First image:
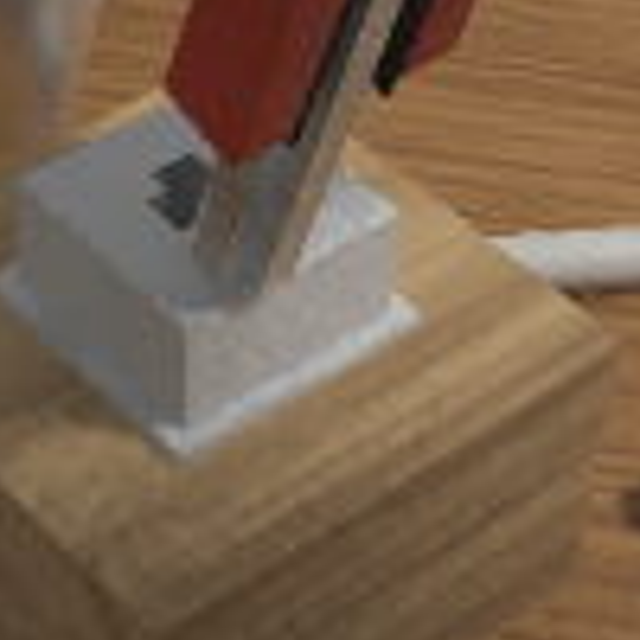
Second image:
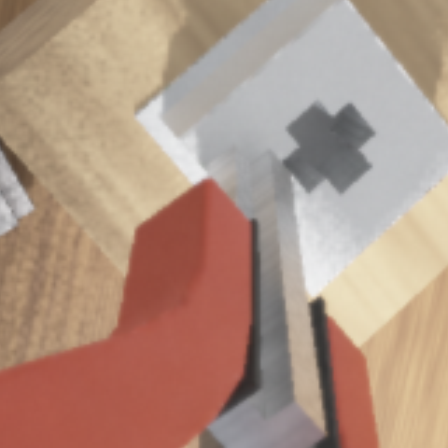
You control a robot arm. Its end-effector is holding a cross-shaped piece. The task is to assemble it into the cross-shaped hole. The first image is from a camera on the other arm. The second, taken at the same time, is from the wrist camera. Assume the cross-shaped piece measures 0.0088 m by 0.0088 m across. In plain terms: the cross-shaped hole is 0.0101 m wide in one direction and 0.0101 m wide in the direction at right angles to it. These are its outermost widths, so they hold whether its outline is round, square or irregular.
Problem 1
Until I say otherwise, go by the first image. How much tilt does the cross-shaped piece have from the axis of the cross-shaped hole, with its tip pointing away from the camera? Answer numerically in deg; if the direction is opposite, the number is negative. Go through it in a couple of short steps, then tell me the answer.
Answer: Tip at [243, 248]
10 mm back along its center line: [269, 177]
If it were straight, that would be at [248, 157]
The difference has a component of 15.8 px closer to the camera
At about 8.1 px/mm, that's 15.8 / 8.1 = 2.0 mm
Its tail end leans asin(2.0 / 10) = 12° that way, so its tip points farther from the camera
So: 12

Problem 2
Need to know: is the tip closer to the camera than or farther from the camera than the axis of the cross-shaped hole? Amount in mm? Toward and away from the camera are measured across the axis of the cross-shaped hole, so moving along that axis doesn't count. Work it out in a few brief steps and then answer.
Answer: The first image: tip at [243, 248], cross-shaped hole at [206, 193]
The second image: tip at [247, 184], cross-shaped hole at [329, 147]
Let g be the gap along the axis, d the offset away from the first image's camera, and s the offset to the right in the first image
s ≈ 3.3 mm
In the first image it looks -4.5 mm out along the axis: 0.75 g + 0.66 d - 0.01 s = -4.5
In the second image it looks 8.3 mm across the axis (down is positive): -0.57 d + 0.82 s = 8.3
Solving: g = 2.7 mm, d = -9.8 mm
So: 9.8 mm closer

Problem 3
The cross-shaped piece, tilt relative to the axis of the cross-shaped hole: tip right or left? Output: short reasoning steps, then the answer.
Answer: Tip at [243, 248]
10 mm back along its center line: [269, 177]
If it were straight, that would be at [248, 157]
The difference has a component of 21.9 px right
At about 12.44 px/mm, that's 21.9 / 12.44 = 1.8 mm
Its tail end leans asin(1.8 / 10) = 10° that way, so its tip points left
So: Left

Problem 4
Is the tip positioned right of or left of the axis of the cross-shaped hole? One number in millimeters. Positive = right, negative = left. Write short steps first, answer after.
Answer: Tip at [243, 248], cross-shaped hole at [206, 193]
Gap along the axis ≈ 2.6 mm
Pushed straight in, it lands at [242, 271]
Its miss has a component of 38.9 px right
Scale that way ≈ 11.71 px/mm
Offset = 38.9 / 11.71 = 3.3 mm
So: 3.3

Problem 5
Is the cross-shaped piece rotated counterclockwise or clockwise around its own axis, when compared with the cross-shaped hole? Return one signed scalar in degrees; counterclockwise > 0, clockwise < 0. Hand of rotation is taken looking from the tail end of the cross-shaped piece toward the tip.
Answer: 0

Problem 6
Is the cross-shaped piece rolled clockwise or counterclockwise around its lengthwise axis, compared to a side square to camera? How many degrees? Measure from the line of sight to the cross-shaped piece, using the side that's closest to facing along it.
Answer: 35° clockwise
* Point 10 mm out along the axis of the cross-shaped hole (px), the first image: [210, 104]
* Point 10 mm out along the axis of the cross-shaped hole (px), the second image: [357, 167]
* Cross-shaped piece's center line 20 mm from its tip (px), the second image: [252, 272]
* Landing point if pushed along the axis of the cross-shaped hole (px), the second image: [241, 178]

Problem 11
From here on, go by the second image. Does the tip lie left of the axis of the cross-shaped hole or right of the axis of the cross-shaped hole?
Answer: Left

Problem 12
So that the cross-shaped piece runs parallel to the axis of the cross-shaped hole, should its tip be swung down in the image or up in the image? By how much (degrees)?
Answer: 10° down

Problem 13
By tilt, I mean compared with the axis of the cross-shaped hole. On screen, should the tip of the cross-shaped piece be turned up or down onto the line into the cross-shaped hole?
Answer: down
